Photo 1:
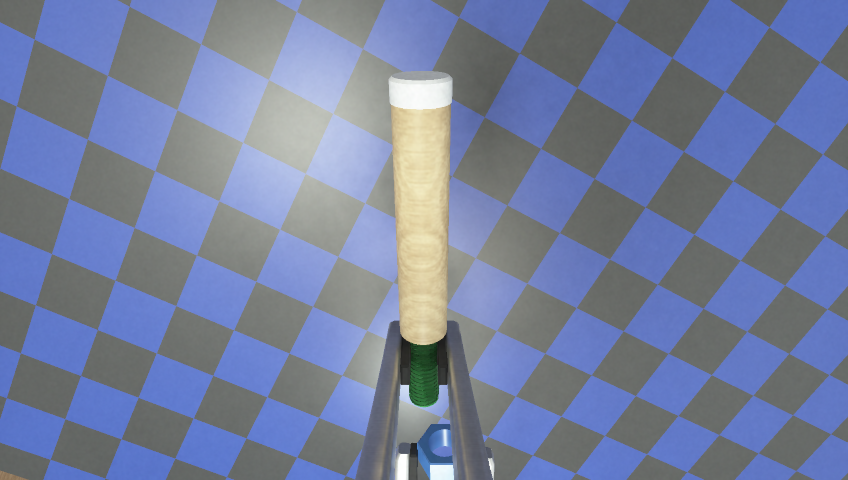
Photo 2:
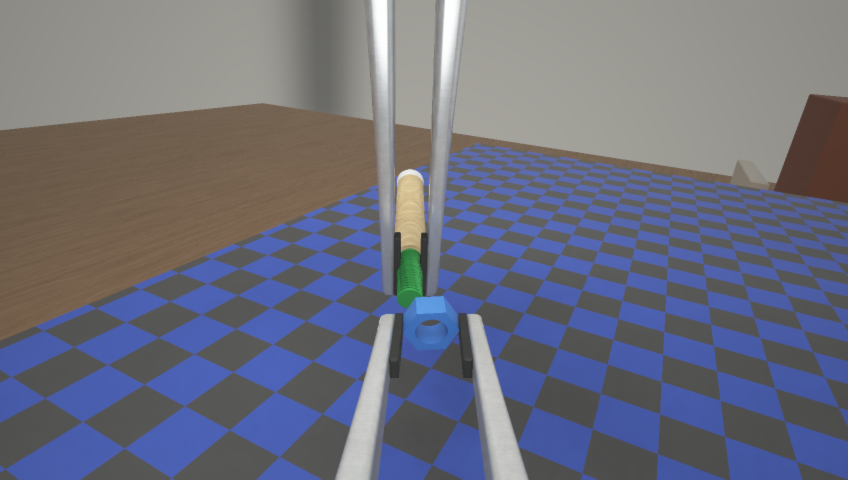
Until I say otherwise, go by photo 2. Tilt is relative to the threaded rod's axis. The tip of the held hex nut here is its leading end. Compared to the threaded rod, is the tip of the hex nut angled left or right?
Left.

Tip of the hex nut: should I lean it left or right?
Right.

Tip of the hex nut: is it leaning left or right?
Left.

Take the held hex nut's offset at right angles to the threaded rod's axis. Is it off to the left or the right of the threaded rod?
right

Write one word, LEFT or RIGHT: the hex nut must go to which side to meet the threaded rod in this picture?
LEFT

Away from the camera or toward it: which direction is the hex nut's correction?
Away from the camera.

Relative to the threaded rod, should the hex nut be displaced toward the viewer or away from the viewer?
Away from the viewer
